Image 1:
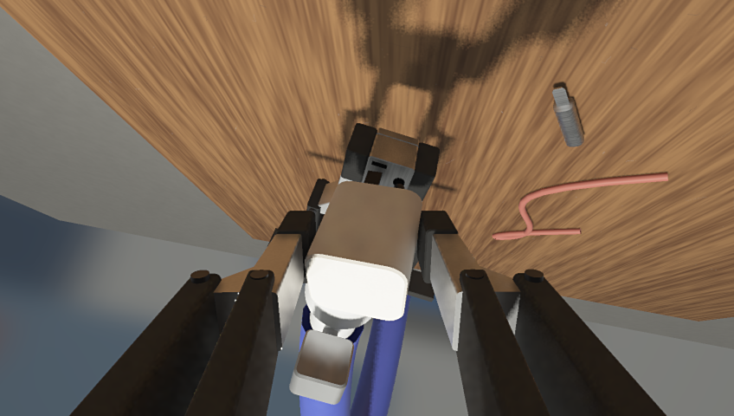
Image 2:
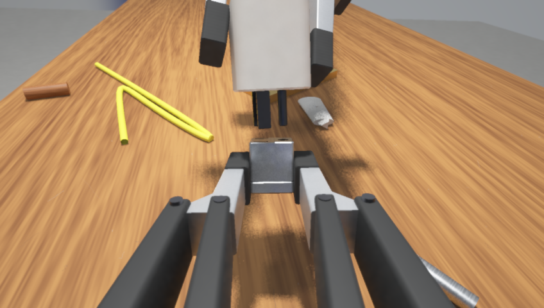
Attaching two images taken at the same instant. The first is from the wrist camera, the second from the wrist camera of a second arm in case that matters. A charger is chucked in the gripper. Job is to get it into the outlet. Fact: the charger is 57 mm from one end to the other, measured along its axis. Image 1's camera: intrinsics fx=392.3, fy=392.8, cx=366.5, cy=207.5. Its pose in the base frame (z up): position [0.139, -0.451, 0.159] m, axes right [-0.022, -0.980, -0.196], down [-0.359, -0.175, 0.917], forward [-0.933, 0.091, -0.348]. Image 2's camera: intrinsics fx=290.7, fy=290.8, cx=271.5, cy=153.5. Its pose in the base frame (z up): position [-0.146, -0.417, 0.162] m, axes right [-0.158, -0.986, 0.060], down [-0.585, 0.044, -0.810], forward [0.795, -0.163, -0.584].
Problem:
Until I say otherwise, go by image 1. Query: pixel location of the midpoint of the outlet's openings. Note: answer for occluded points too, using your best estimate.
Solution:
[386, 178]

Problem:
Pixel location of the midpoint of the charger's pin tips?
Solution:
[386, 185]

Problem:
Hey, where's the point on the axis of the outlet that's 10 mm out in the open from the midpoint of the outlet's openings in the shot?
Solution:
[383, 192]

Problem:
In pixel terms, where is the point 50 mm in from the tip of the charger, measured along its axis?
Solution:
[359, 275]

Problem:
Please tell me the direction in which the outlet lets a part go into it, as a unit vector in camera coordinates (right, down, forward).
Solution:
[0.19, -0.67, 0.72]

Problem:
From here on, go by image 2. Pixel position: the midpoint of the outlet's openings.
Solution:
[271, 139]

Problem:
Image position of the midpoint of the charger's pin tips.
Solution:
[272, 126]

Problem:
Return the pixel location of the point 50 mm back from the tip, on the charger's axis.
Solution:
[266, 20]

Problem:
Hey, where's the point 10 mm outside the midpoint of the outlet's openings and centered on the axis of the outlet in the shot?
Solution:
[271, 119]

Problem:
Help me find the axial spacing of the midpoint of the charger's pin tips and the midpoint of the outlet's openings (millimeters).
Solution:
6.6 mm

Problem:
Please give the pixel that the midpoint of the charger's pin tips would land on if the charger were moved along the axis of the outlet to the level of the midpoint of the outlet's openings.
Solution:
[272, 139]

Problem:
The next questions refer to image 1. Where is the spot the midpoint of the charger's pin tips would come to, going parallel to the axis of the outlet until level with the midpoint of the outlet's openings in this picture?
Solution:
[388, 176]

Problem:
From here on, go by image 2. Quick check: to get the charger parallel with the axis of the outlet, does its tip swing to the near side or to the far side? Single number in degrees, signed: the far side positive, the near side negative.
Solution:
-2.1

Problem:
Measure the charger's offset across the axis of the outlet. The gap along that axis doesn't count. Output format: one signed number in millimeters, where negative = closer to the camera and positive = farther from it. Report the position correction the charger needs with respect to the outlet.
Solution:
-1.9

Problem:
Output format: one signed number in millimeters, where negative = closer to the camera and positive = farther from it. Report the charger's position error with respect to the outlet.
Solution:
1.9

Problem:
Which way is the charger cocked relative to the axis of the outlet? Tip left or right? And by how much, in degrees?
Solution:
right, 1.9 degrees

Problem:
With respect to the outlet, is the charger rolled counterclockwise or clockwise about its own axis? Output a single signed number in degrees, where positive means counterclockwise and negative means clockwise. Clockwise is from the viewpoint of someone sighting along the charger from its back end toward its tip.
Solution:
12.7
